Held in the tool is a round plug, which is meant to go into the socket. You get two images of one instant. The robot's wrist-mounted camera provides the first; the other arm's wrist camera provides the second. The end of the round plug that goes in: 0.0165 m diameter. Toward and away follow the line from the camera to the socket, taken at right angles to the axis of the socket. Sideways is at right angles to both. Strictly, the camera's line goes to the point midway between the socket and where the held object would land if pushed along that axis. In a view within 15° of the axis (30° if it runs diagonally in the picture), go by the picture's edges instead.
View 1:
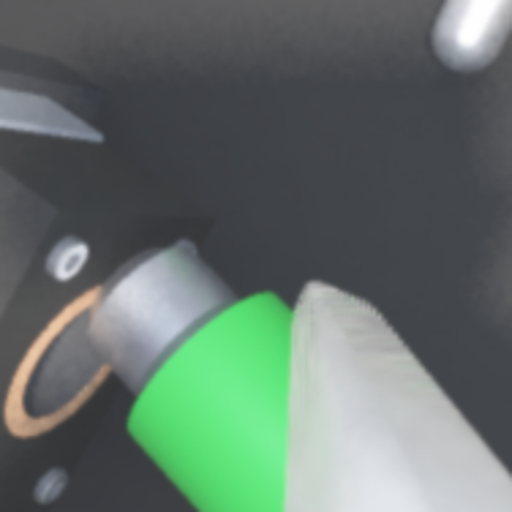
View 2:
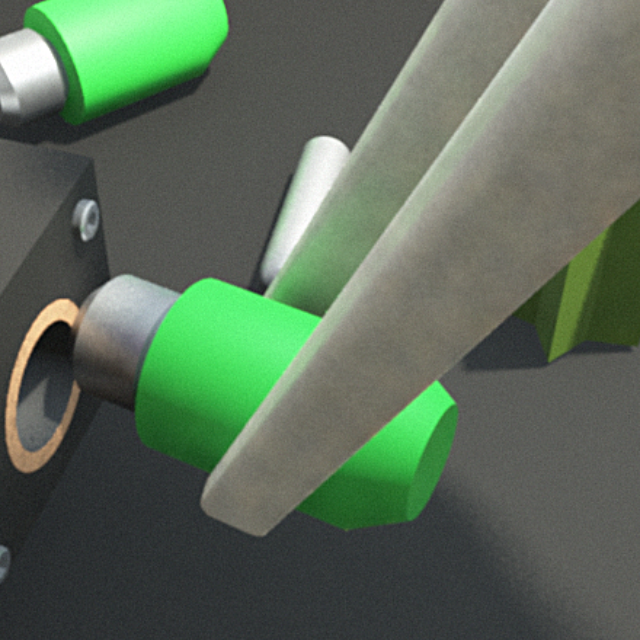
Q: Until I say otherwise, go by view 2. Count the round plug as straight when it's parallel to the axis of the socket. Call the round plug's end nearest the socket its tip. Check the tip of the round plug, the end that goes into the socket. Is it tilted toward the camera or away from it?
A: Away from it
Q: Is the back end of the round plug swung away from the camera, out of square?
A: No
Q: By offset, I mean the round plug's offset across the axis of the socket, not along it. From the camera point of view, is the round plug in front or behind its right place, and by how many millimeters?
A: Behind, 7.9 mm
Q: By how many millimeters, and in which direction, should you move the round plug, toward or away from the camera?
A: 7.9 mm toward the camera
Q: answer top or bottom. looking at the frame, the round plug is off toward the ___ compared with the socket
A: top
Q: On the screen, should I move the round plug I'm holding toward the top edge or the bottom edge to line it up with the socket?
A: bottom
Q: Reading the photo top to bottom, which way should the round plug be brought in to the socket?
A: Toward the bottom
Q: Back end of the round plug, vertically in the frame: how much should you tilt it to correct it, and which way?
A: 7.8°, up
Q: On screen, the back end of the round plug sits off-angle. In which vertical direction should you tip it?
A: Up
